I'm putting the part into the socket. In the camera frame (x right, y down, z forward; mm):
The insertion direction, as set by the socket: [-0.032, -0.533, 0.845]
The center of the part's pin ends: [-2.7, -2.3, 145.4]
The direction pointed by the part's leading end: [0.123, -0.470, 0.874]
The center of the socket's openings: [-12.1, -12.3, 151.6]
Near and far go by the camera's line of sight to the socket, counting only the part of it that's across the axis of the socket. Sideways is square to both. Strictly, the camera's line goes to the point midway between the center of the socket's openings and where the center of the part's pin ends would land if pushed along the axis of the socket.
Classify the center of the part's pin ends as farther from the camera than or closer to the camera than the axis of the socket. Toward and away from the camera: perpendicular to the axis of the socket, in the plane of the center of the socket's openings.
farther

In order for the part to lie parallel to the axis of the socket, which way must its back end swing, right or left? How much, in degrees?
right, 9°

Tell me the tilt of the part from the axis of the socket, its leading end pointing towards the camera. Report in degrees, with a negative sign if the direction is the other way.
-4

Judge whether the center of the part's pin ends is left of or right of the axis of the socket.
right
